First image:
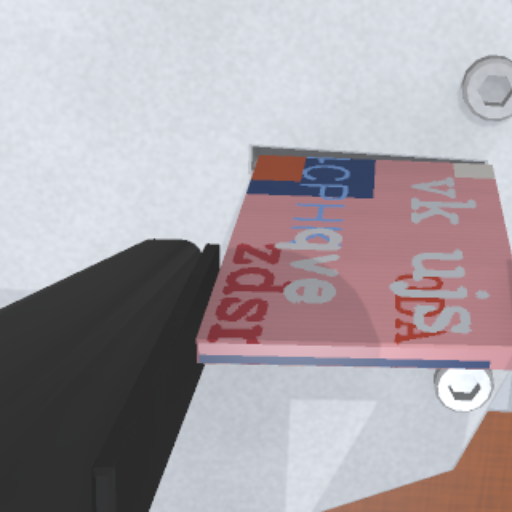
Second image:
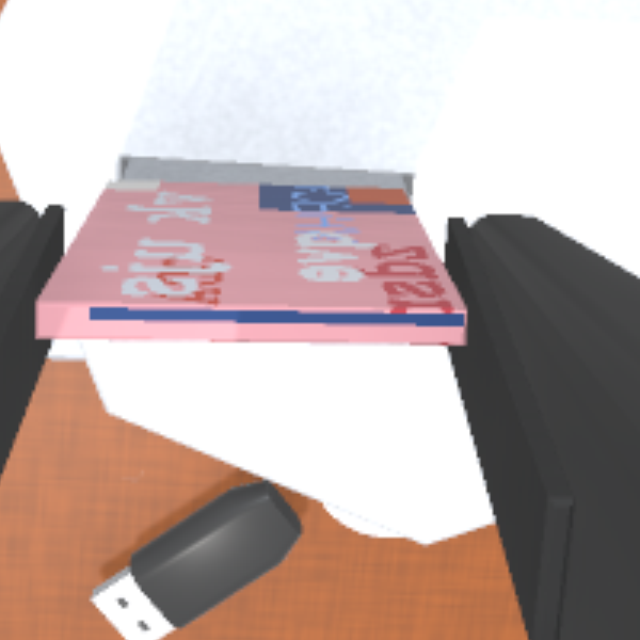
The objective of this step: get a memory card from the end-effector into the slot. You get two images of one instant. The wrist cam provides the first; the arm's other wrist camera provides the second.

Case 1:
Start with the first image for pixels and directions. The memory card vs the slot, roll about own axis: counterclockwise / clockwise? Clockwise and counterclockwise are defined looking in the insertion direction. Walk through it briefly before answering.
Across its leading end, its midline runs from (259, 163) to (491, 172)
Matched to the slot, that would run from (259, 160) to (491, 175)
So it's rolled about 2° counterclockwise
So: Counterclockwise

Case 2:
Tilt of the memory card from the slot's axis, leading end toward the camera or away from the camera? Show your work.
If it were straight, the memory card would be seen about 18° from end-on
It's seen about 25° from end-on
Its tail end leans 25 - 18 = 7° away from the camera, so its leading end points toward the camera
So: Toward

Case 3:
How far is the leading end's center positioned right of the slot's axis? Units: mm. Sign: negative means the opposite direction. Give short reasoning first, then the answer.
Leading end at (376, 168), slot at (369, 167)
Gap along the axis ≈ 1.9 mm
Pushed straight in, it lands at (376, 162)
Its miss has a component of 7.6 px right
Scale that way ≈ 9.49 px/mm
Offset = 7.6 / 9.49 = 0.8 mm
So: 0.8

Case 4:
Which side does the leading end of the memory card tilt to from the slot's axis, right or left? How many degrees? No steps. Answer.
0 deg

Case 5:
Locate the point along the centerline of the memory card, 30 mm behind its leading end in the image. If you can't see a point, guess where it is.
(366, 340)

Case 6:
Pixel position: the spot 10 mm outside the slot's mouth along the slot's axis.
(367, 199)

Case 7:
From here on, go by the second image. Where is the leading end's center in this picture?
(257, 196)

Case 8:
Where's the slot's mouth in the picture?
(267, 182)

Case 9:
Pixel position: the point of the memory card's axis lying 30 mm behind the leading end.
(255, 313)

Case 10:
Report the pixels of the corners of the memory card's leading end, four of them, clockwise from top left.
(109, 179), (402, 188), (401, 212), (108, 204)

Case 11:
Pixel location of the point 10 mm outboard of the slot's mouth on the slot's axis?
(266, 227)

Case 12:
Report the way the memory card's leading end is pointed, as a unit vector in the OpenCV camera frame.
[-0.10, -0.09, 0.99]

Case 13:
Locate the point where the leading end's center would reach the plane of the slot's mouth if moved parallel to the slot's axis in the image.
(257, 188)

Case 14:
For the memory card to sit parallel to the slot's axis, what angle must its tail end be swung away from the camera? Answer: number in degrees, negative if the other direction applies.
7

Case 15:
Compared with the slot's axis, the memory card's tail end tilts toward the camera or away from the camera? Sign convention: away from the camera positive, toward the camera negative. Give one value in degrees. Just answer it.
-7
